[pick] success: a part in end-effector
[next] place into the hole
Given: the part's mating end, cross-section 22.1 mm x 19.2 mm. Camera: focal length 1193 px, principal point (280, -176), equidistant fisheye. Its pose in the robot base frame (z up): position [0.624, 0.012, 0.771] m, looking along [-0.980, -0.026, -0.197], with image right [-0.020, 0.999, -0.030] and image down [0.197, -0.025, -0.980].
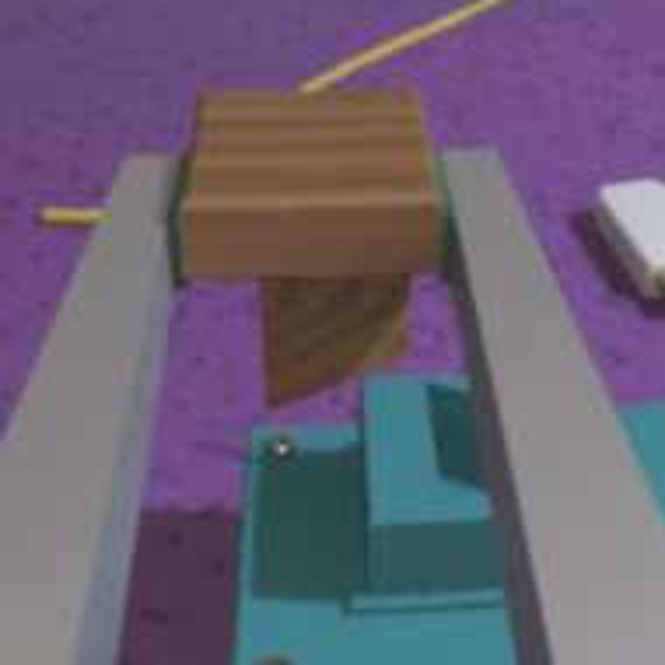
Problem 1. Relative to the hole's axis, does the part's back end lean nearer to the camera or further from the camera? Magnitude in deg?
nearer, 1.3 deg
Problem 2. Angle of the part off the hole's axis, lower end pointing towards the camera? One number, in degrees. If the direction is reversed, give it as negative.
-1.3
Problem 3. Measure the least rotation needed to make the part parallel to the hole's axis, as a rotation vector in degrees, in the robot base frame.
[0, -1, 0]
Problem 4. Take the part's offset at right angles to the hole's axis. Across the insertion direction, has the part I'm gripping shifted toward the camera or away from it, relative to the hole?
It has shifted away from the camera.
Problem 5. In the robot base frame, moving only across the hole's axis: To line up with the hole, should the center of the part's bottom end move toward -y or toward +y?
+y
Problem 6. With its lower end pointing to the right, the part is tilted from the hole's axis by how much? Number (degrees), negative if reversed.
-0.1
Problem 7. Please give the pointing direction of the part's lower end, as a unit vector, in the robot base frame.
[-0.02, 0.00, -1.00]
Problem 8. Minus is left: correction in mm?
24 mm
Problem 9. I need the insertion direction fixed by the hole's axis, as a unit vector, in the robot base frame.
[0.00, 0.00, -1.00]
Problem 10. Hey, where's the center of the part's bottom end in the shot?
(315, 367)
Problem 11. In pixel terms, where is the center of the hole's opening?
(493, 438)
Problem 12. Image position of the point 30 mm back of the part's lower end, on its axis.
(310, 182)
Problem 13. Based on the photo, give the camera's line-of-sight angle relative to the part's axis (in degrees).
51.3 deg
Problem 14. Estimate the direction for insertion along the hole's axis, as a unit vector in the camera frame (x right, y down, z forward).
[0.03, 0.98, 0.20]
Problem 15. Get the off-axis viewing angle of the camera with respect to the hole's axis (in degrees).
49.3 deg
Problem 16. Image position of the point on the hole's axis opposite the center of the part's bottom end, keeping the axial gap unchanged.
(495, 413)
